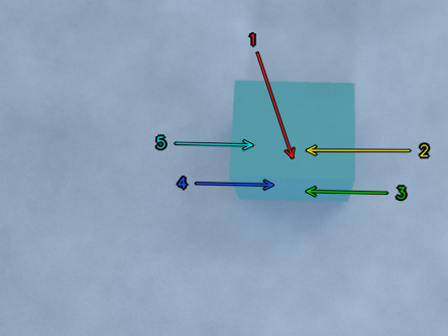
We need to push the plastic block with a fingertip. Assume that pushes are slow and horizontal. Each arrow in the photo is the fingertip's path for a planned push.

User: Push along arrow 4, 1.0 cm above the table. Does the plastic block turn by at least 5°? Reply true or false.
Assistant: true
